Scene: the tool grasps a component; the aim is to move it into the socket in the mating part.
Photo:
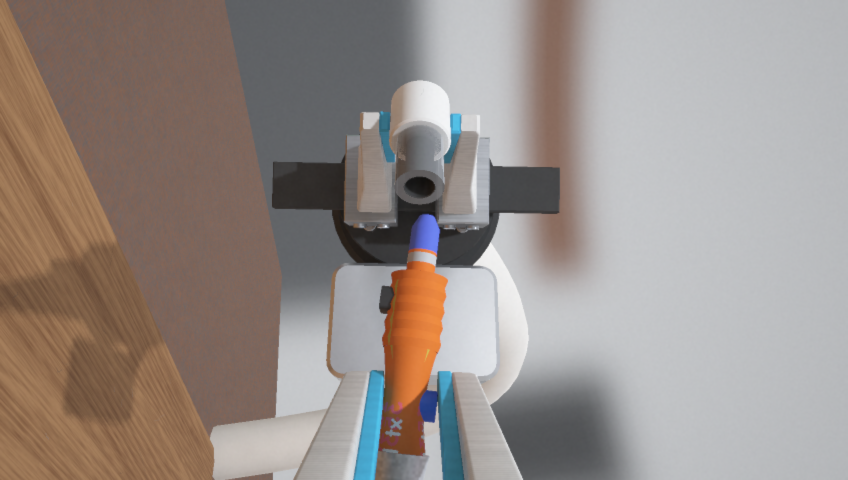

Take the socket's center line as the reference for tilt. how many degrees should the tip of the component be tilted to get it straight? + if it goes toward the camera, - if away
-19°
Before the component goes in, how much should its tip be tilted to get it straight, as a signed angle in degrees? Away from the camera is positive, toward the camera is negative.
+19°
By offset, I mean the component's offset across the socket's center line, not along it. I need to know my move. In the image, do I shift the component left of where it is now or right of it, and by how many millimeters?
Left of it, 1.4 mm
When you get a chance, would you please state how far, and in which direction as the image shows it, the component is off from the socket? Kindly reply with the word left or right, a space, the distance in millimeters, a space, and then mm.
right 1.4 mm
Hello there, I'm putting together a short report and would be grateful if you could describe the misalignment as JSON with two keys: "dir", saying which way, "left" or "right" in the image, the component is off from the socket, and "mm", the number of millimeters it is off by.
{"dir": "right", "mm": 1.4}
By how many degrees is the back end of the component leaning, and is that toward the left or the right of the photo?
7°, toward the left.
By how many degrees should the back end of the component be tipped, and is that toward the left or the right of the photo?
7°, toward the right.
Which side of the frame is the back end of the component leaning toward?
Left
